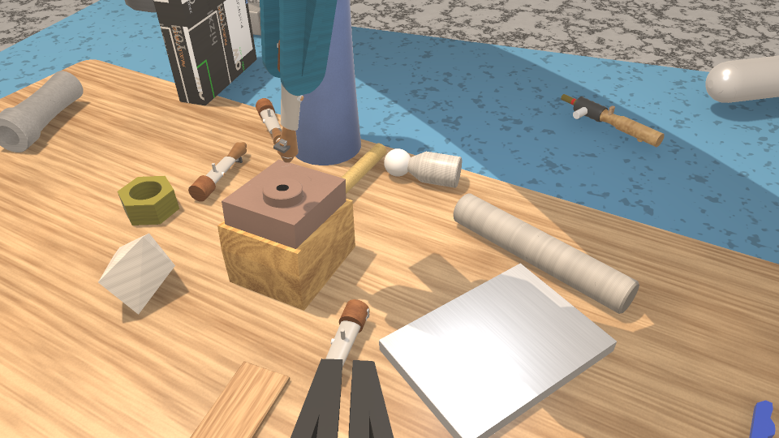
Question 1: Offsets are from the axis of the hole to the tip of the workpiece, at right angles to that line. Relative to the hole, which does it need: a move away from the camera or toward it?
away
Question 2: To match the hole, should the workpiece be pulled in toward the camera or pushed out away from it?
Pushed out
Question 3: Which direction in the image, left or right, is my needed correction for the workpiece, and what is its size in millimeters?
Left, 2.8 mm
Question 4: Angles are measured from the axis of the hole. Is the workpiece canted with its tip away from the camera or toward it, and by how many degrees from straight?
Tip away from the camera, 9.6°
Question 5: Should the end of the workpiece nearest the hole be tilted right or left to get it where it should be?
right
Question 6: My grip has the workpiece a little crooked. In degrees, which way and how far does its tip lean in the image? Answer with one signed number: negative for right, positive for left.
5.8°
